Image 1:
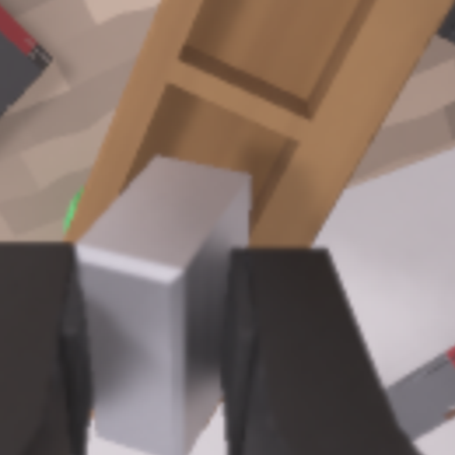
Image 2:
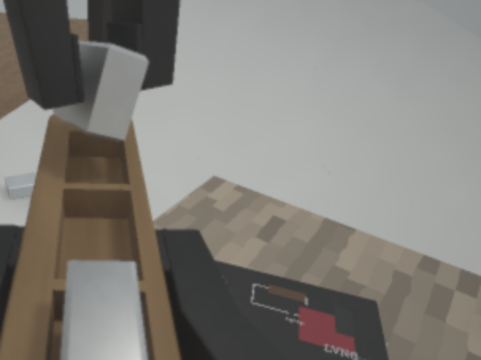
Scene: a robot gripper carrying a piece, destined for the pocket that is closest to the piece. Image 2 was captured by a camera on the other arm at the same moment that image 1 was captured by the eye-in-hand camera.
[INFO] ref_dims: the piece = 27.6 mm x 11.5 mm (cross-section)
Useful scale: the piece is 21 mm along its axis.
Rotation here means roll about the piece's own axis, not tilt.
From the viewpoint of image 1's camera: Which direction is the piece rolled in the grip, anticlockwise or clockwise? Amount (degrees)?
2.4° anticlockwise
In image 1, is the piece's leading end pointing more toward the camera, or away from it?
Away
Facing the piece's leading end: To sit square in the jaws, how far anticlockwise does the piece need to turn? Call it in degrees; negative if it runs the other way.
+2.4
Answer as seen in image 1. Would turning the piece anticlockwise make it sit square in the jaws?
No
